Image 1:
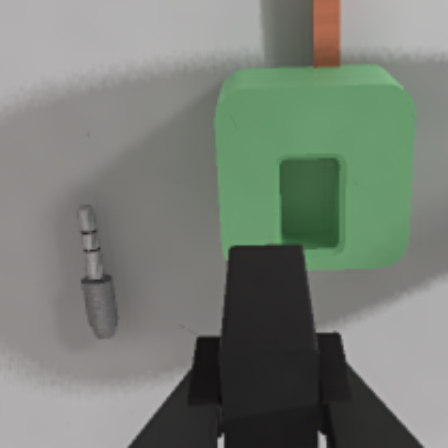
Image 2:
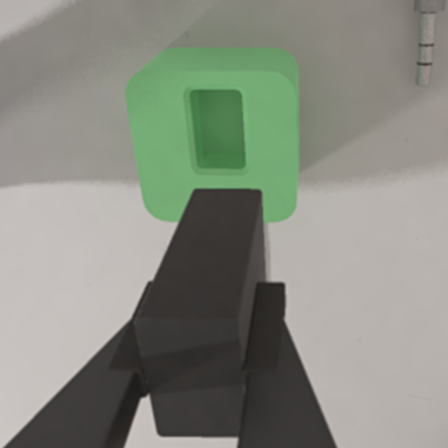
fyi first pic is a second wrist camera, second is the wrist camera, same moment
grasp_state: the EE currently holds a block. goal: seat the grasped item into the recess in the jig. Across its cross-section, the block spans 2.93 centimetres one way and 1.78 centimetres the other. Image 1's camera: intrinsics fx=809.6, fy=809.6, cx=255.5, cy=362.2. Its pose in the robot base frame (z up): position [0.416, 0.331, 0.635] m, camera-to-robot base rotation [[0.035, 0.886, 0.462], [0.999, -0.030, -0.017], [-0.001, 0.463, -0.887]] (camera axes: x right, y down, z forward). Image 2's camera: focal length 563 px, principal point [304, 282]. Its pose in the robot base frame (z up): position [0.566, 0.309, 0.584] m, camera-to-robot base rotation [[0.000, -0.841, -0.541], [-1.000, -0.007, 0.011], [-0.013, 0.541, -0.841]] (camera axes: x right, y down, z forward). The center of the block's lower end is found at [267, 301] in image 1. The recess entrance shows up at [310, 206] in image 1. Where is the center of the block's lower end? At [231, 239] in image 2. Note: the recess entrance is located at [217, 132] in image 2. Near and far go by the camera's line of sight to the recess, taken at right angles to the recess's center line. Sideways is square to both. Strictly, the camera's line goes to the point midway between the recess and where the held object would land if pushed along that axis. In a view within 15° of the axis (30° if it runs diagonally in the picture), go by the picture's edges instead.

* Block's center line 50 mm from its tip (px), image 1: [270, 406]
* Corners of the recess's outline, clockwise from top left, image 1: [279, 161], [340, 159], [339, 250], [281, 252]
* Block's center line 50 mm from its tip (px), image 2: [199, 364]
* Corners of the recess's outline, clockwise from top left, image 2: [187, 90], [241, 90], [246, 170], [196, 170]
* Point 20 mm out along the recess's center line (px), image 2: [210, 150]
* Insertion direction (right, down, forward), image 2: [0.01, -0.54, 0.84]
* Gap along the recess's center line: 83.8 mm
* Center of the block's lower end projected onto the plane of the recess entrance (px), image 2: [257, 137]
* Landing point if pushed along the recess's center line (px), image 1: [264, 203]
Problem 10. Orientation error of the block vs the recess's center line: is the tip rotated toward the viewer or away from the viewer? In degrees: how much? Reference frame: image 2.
0 deg
